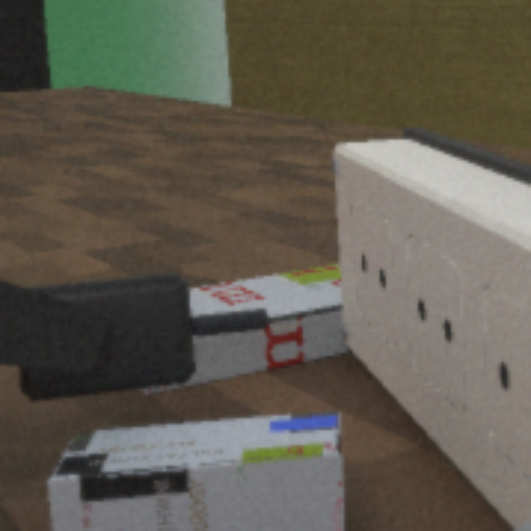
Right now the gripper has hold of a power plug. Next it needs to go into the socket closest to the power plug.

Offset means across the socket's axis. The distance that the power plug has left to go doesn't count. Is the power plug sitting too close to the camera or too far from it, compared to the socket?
Too far

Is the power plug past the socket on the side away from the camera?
Yes

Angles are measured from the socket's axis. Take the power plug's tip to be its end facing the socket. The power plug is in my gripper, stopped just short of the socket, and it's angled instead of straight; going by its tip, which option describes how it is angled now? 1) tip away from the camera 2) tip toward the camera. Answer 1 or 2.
2

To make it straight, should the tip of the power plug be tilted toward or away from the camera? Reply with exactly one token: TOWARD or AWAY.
AWAY

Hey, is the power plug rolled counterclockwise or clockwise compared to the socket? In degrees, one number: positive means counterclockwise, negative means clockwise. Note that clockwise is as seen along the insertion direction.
14

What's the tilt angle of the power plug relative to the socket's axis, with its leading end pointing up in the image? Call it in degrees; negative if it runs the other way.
-1

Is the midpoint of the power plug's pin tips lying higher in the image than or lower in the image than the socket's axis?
higher

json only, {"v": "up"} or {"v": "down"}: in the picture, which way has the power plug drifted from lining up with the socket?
{"v": "up"}

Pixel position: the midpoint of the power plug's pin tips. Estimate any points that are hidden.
[262, 318]

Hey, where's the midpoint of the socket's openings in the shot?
[434, 320]

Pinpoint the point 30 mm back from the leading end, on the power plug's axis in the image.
[116, 334]

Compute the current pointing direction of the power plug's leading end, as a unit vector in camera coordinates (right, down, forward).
[0.94, -0.07, 0.34]

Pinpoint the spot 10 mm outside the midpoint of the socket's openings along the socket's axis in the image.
[389, 326]

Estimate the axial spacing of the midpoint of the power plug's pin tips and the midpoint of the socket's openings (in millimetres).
34.1 mm

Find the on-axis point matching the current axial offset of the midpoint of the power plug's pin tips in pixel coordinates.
[275, 341]

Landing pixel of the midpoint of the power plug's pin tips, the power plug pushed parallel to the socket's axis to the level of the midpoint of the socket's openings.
[414, 299]

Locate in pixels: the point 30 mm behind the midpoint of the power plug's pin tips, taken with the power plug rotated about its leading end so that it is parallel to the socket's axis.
[116, 337]
